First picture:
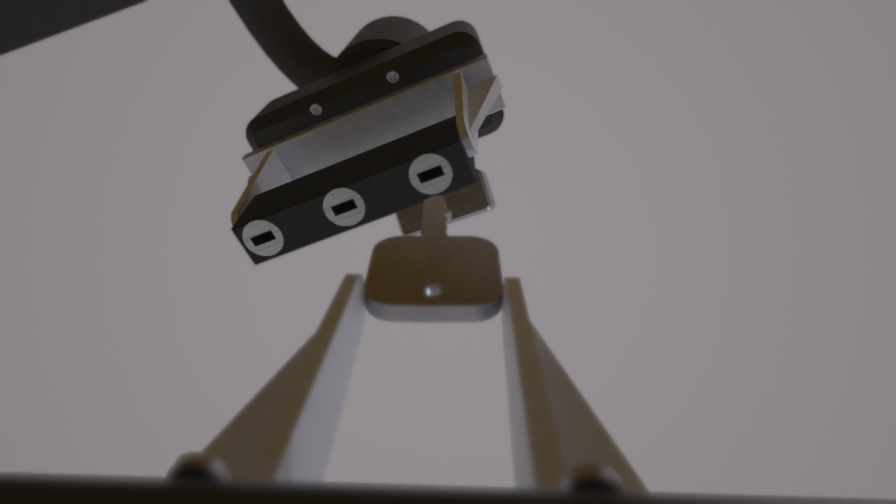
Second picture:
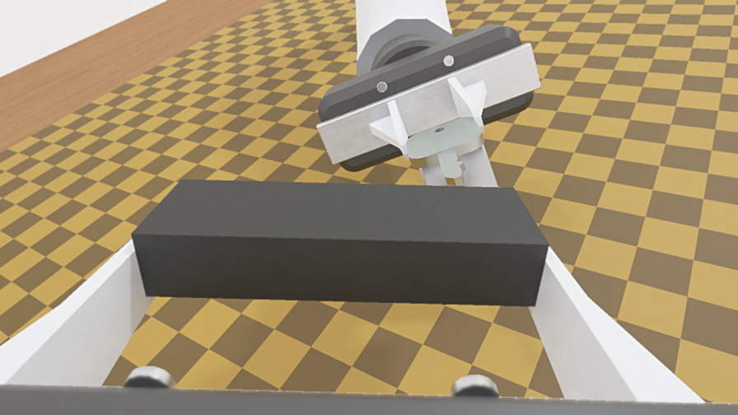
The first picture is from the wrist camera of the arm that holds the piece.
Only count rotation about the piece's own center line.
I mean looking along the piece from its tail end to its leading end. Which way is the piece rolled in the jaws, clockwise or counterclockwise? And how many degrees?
0°
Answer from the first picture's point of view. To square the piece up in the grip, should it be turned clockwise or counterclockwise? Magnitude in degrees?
0°
